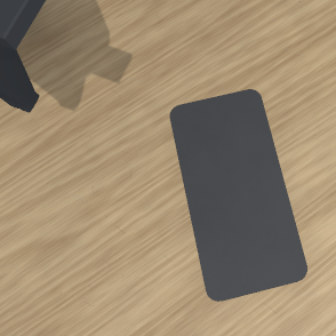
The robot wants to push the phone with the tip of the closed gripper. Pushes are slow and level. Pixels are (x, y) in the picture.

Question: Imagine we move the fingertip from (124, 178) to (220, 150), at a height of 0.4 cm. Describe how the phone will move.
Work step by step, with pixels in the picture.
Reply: In the picture, it goes mostly right.
The center of mass is at (235, 189).
The push's line passes above the center of mass.
Pushing right, above the center of mass, turns it clockwise.
Answer: It slides, and turns clockwise by about 25° (seen from above).
